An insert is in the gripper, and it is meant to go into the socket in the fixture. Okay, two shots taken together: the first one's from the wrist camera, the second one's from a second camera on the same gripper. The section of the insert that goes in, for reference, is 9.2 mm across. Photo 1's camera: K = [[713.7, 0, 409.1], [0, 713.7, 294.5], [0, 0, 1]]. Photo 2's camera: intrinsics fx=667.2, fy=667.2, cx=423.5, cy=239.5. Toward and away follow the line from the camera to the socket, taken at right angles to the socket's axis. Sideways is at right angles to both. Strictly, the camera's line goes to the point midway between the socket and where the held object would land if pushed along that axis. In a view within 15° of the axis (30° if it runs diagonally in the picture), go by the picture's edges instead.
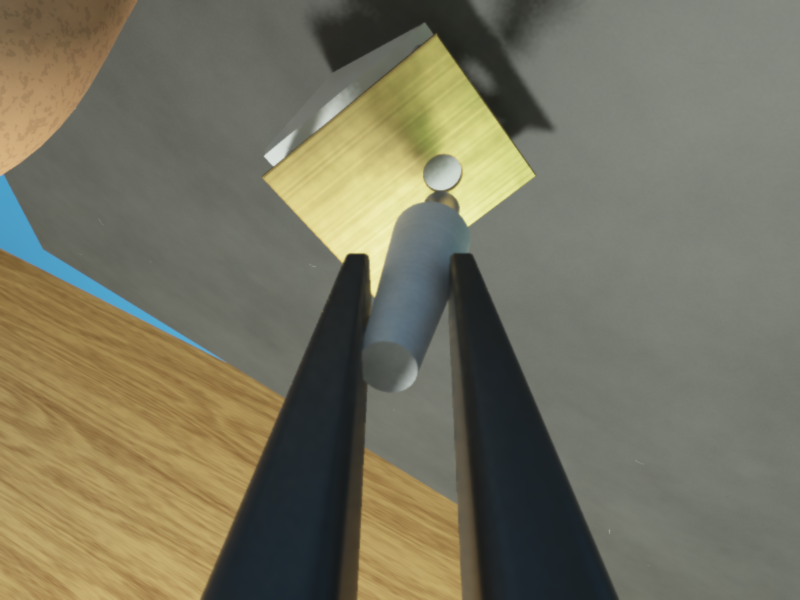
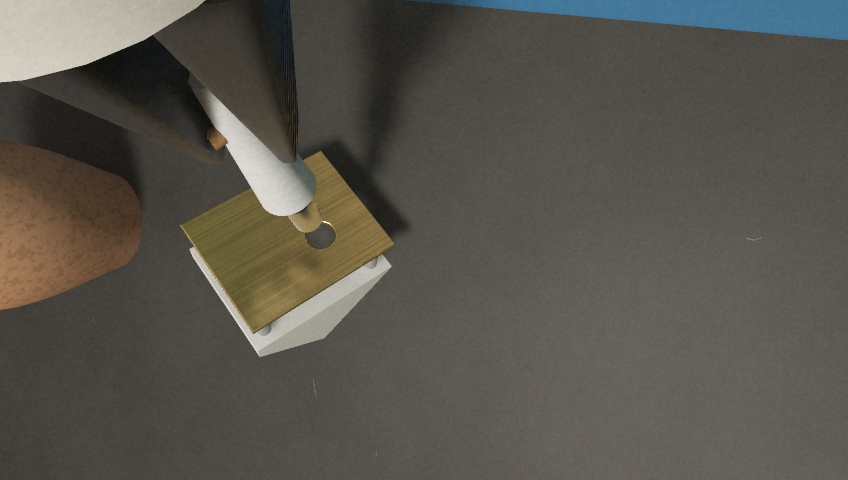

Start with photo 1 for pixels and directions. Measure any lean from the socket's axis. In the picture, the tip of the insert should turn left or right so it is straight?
left
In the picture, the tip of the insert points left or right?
right
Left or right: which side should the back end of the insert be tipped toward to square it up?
Right
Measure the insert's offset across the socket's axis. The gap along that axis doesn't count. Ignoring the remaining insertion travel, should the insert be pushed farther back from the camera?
No.
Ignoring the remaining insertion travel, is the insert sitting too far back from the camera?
Yes.
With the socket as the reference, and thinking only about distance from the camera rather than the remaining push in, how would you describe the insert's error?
Further from the camera than the target
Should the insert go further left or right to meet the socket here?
right
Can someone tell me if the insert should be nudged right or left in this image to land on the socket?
It should be nudged right.
